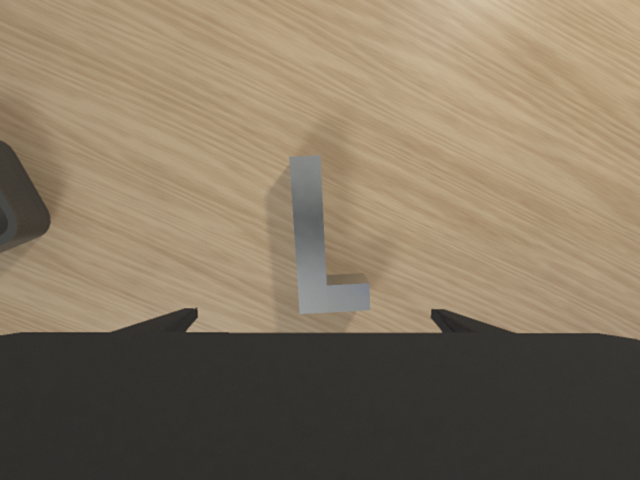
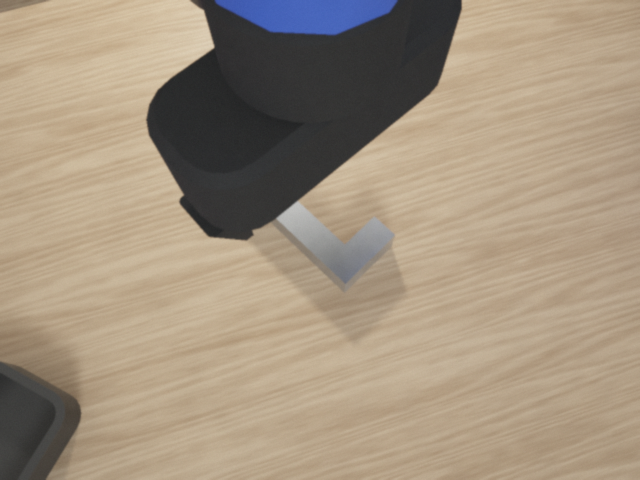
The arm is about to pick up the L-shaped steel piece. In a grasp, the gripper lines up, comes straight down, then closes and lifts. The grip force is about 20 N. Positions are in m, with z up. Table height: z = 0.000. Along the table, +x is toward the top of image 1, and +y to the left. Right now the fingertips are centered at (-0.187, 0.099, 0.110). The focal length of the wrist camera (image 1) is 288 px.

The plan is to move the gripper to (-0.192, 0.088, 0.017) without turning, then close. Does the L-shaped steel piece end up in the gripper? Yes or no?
Yes
